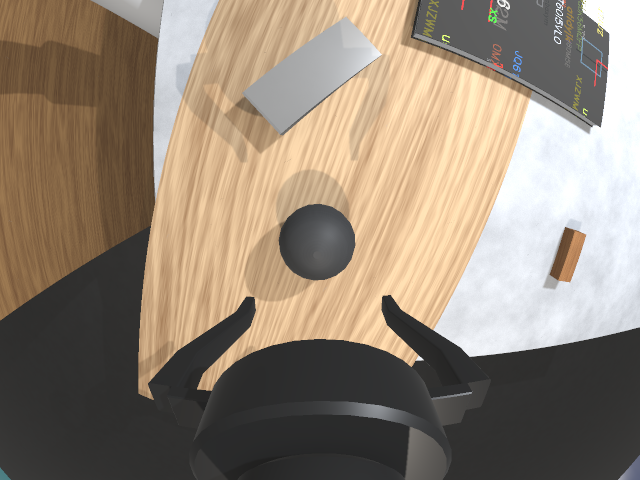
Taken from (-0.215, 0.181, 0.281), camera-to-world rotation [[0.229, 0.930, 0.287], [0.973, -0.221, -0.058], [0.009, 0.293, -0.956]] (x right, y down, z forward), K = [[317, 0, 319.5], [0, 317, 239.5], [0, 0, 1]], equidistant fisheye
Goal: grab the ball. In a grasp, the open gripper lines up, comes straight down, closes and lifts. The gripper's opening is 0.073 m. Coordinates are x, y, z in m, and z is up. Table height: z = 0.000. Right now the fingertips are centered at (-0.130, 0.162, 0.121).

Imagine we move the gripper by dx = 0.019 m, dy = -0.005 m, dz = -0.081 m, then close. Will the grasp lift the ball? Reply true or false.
false

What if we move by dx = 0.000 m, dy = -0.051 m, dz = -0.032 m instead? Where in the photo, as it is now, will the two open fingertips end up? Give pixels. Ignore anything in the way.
(197, 294) and (299, 296)

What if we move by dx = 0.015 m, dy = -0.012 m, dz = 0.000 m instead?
(244, 329) and (365, 328)

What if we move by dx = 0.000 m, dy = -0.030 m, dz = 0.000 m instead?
(209, 312) and (331, 314)

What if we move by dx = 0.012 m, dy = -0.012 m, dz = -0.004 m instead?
(244, 320) and (364, 319)
